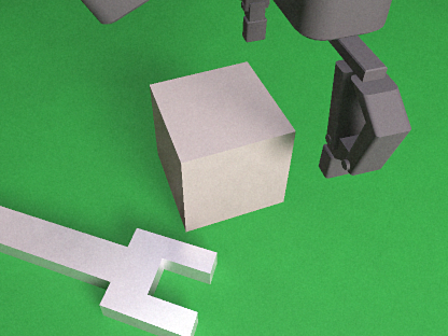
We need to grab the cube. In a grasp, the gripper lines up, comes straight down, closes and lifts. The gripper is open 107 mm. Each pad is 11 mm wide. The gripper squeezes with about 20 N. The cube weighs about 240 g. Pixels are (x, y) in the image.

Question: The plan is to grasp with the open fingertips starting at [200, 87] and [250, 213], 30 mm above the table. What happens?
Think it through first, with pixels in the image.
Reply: Way in: clear.
The fingers overlap it by 34 mm from their tips.
Width at the pads: 65 mm
Once gripped, the pads press on it about 5° from head-on.
Weight: about 240 g
Center of mass: [217, 144], 4 mm horizontally from the middle of where it's gripped
The pads can hold that.
Answer: It's held firmly, and lifts cleanly.
